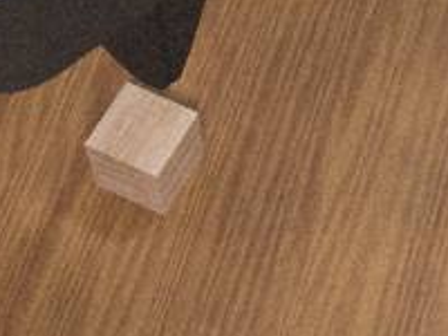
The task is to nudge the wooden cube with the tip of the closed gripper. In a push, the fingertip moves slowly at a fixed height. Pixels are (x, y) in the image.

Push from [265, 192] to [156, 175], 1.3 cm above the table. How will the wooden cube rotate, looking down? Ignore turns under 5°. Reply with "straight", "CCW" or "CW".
CW
